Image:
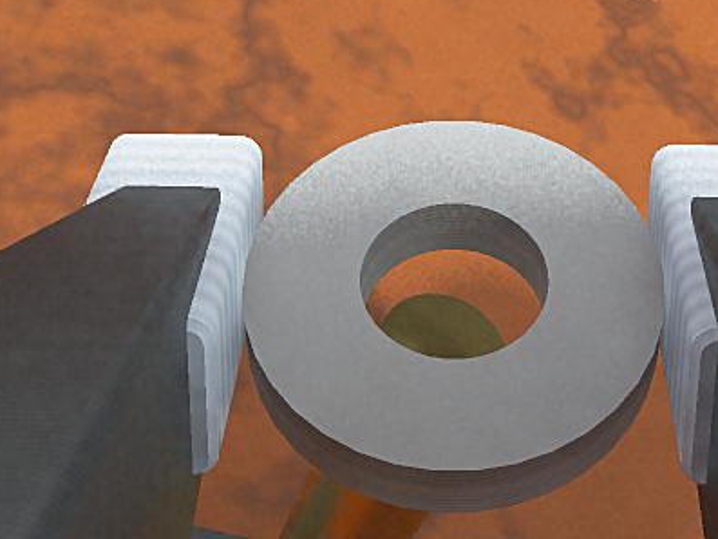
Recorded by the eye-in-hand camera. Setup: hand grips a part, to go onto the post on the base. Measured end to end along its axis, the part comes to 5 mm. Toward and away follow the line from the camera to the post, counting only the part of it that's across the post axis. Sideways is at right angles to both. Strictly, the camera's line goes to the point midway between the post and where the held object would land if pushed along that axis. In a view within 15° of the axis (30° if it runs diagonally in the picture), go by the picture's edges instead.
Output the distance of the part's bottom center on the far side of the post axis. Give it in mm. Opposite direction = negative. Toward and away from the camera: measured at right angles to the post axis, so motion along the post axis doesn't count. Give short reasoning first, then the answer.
Bottom at (453,323), post at (444,351)
Gap along the axis ≈ 3.9 mm
Pushed straight on, it lands at (435,356)
Its miss has a component of 8.4 px towards the camera
Scale that way ≈ 12.48 px/mm
Offset = 8.4 / 12.48 = 0.7 mm
Answer: -0.7
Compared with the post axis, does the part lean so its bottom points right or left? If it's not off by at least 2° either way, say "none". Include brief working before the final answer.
Bottom at (453,323)
10 mm back along its center line: (455,224)
If it were straight, that would be at (502,230)
The difference has a component of 44.4 px left
At about 16.6 px/mm, that's 44.4 / 16.6 = 2.7 mm
Its rear end leans asin(2.7 / 10) = 16° that way, so its bottom points right
Answer: right
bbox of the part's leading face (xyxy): [248, 166, 656, 515]
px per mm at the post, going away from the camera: 12.4
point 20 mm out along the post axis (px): (545,162)
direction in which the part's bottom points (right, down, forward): [-0.02, 0.77, 0.63]
